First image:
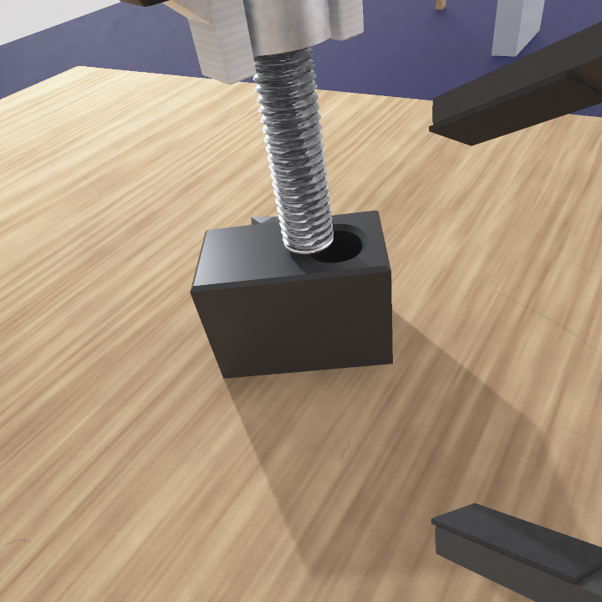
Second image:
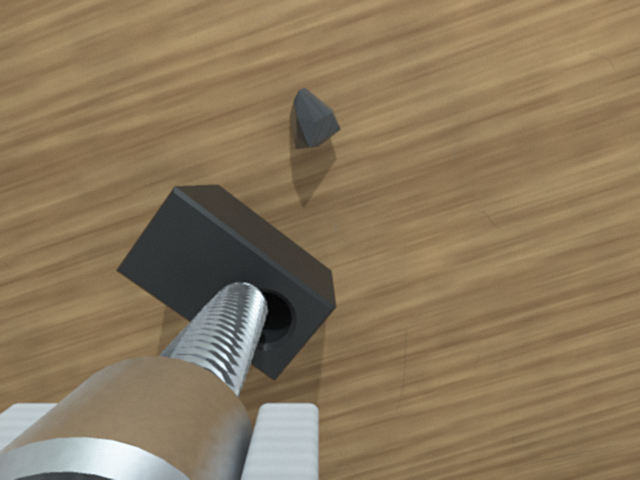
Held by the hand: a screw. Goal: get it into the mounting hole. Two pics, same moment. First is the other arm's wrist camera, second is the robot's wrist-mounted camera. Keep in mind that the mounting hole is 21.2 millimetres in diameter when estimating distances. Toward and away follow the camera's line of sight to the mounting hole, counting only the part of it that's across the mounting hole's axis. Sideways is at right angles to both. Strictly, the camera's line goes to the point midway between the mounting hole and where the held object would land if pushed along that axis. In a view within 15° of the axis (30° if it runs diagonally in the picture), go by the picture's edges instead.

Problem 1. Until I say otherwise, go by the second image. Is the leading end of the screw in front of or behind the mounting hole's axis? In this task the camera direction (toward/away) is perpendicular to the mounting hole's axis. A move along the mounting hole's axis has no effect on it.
in front

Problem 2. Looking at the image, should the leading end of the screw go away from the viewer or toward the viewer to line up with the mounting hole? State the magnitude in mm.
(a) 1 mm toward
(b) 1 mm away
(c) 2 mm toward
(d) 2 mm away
d

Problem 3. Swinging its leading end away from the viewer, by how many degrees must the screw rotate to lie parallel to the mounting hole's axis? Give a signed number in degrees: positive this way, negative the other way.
-4
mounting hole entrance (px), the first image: [334, 242]
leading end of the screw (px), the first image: [308, 241]
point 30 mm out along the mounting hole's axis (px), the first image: [327, 172]
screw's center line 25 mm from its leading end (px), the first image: [300, 181]
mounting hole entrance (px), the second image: [263, 320]
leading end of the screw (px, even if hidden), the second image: [240, 307]
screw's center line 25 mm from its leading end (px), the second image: [224, 334]
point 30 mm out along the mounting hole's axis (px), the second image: [245, 363]
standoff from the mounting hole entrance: 2 mm
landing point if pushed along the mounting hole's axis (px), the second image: [242, 305]
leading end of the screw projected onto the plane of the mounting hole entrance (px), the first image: [309, 245]

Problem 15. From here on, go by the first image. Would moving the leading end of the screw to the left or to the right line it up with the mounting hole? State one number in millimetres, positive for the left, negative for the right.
-10
